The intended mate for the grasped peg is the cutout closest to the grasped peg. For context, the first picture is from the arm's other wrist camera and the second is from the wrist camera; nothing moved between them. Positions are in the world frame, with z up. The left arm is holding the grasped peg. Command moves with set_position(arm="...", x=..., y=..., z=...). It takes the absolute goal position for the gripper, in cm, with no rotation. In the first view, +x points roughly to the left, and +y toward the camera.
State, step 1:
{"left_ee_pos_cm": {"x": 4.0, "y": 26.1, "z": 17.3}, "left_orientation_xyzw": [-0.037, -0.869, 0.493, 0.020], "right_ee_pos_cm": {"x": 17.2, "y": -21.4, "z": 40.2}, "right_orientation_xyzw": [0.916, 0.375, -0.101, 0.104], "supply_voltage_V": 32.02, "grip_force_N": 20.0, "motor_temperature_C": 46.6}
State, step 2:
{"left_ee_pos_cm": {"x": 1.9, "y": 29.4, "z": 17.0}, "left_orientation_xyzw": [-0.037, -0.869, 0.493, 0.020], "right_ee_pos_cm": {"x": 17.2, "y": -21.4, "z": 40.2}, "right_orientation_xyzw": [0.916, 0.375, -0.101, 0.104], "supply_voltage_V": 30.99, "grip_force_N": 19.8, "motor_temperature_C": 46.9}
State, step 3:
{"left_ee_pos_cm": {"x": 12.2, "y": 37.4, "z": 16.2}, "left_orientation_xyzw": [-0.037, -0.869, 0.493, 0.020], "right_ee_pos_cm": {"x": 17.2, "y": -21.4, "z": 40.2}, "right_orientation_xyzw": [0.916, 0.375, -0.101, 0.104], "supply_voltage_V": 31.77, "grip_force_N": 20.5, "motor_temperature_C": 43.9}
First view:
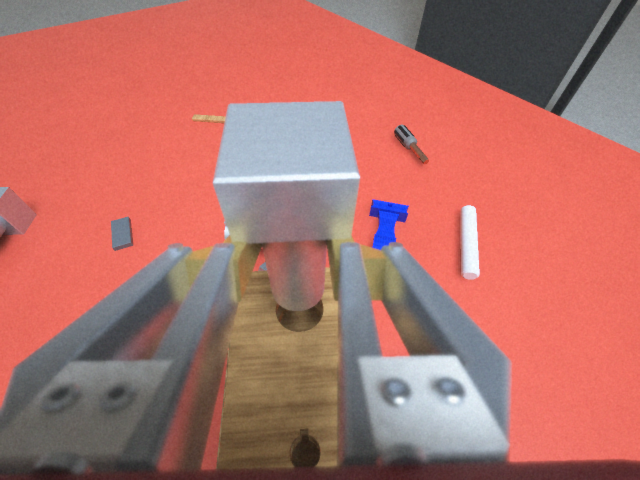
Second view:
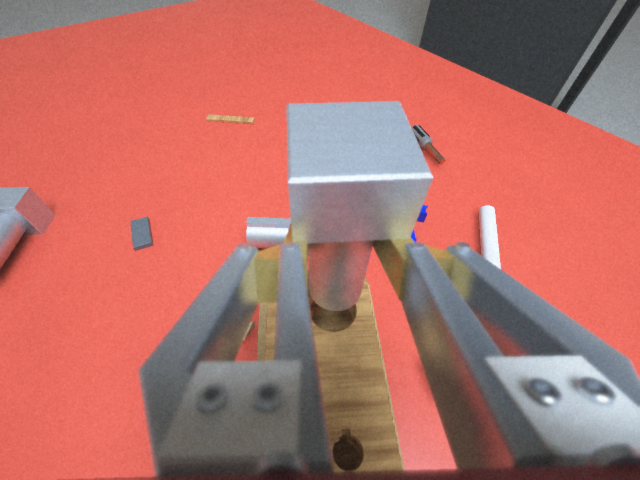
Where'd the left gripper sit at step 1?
{"x": 4.0, "y": 26.1, "z": 17.3}
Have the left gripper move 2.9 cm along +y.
set_position(arm="left", x=12.2, y=40.3, z=16.2)
